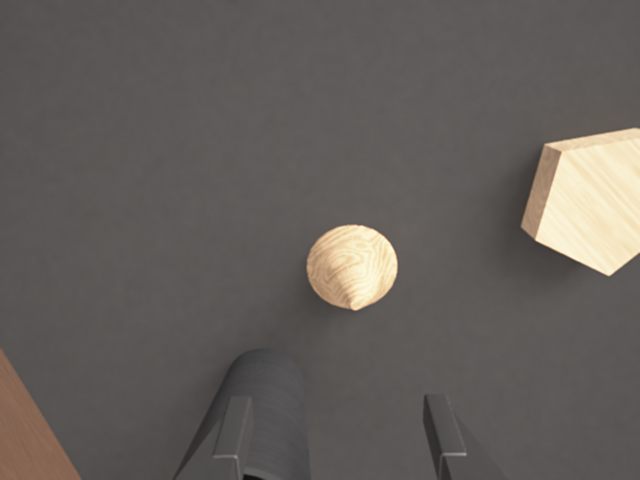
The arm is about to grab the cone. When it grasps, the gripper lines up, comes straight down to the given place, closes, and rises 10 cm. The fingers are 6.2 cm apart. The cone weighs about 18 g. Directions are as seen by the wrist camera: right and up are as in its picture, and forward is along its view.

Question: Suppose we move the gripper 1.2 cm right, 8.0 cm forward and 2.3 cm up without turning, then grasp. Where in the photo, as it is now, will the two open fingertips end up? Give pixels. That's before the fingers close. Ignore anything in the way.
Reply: (295, 315) and (413, 313)

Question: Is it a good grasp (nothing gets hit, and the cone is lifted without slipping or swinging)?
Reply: No.
